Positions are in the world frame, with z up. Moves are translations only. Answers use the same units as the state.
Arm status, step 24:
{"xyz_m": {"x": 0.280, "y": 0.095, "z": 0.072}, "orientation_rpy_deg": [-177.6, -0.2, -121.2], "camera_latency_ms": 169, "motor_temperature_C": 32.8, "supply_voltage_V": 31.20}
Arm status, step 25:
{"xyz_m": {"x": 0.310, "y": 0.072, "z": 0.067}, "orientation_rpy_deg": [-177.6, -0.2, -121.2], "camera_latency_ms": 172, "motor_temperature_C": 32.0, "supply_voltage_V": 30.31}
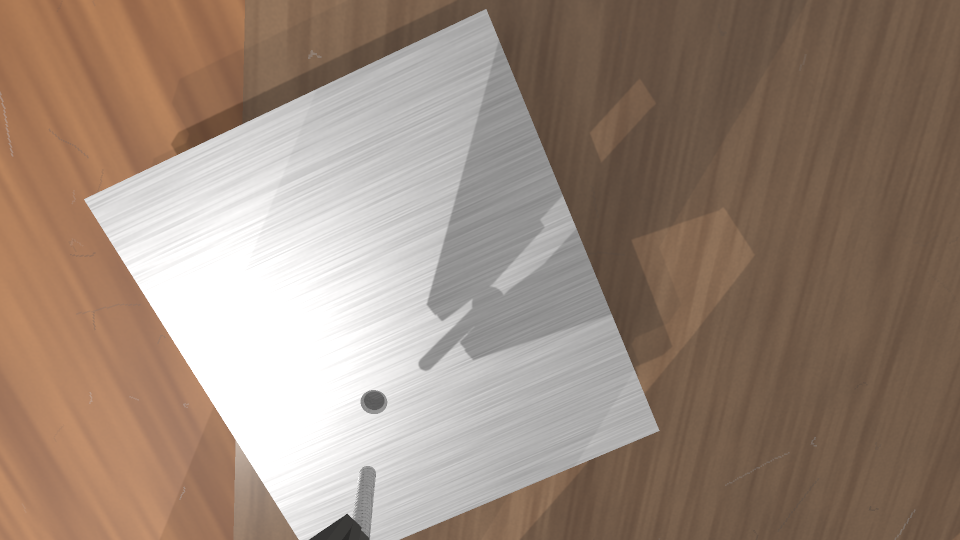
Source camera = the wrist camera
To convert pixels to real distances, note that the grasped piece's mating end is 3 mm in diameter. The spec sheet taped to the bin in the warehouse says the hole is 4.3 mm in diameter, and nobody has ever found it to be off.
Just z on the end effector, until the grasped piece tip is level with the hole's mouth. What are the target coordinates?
{"x": 0.310, "y": 0.072, "z": 0.045}

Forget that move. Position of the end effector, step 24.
{"x": 0.280, "y": 0.095, "z": 0.072}

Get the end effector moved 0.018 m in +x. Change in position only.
{"x": 0.018, "y": 0.000, "z": 0.000}
